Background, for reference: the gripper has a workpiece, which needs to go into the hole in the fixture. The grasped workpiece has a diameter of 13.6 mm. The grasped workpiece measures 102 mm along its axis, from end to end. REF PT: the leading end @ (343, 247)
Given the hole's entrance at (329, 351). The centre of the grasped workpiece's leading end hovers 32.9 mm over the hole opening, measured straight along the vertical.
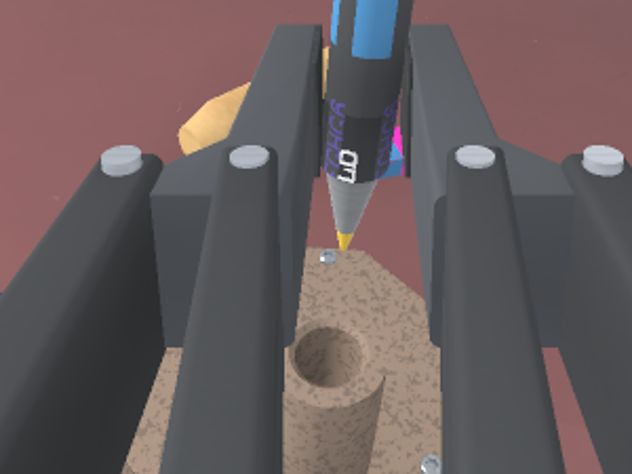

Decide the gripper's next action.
It's lined up and straight, so slide it straight in.
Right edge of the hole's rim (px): (363, 356)
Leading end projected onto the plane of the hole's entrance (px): (330, 351)
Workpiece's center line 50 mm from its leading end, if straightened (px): (368, 44)
